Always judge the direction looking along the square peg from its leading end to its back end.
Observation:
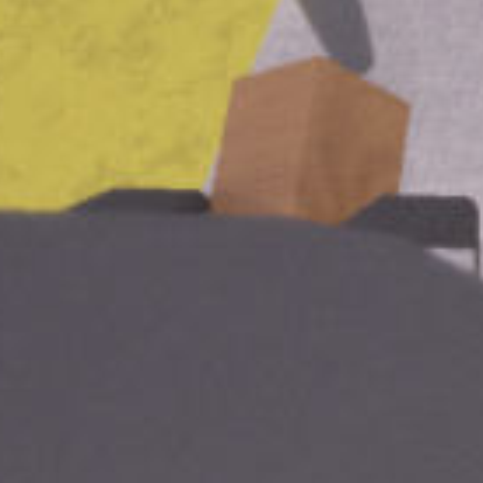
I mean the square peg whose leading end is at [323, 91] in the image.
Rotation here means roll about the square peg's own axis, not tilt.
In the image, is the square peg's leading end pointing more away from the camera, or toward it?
away

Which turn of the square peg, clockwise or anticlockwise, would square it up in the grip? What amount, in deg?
anticlockwise, 29°

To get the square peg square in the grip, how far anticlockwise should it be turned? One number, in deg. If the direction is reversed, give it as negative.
+29
